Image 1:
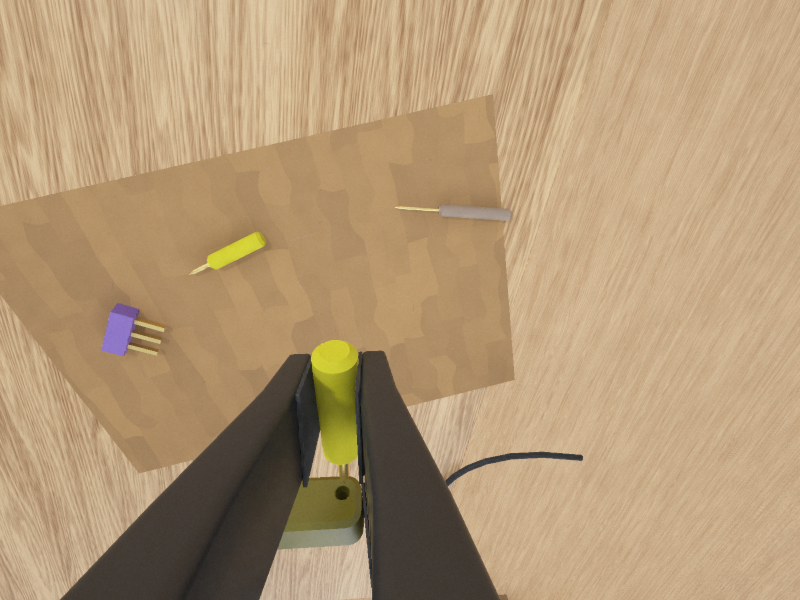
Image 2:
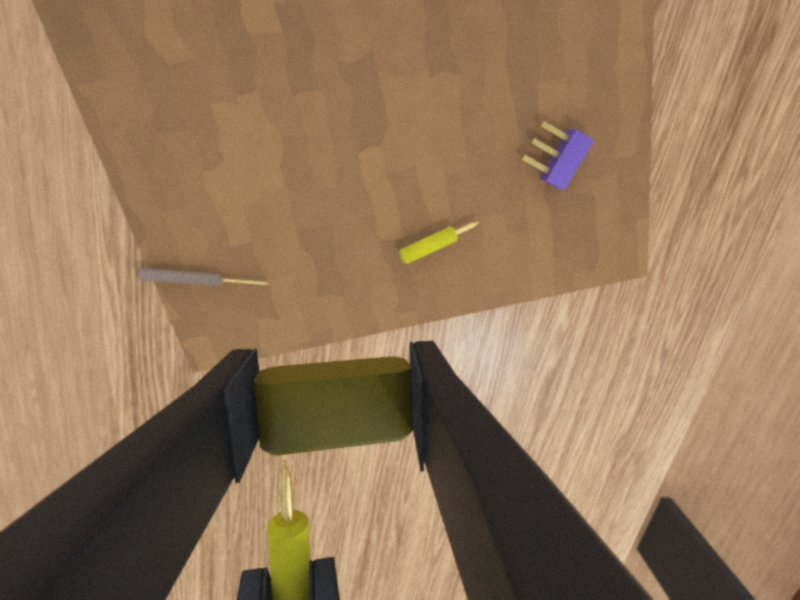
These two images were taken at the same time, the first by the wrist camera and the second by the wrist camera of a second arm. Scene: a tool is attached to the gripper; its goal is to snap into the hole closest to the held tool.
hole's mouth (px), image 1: (342, 492)
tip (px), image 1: (345, 482)
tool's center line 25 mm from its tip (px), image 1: (341, 438)
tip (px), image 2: (284, 460)
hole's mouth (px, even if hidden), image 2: (287, 439)
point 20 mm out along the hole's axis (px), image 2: (292, 507)
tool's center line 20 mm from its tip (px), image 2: (287, 522)
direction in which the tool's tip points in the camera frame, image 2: [0.01, -0.97, -0.23]
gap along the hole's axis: 6.1 mm
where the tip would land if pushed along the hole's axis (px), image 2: (282, 439)
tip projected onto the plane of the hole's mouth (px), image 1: (346, 490)
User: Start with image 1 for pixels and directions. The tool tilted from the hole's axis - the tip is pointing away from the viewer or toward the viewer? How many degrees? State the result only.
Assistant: 6° toward
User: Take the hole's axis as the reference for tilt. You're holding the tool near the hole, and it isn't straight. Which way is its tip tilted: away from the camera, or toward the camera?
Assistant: toward
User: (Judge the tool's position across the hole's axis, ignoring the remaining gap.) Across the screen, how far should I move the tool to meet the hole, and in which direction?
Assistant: 1.4 mm to the left
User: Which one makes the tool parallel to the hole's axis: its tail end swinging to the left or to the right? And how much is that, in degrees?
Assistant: 3° left
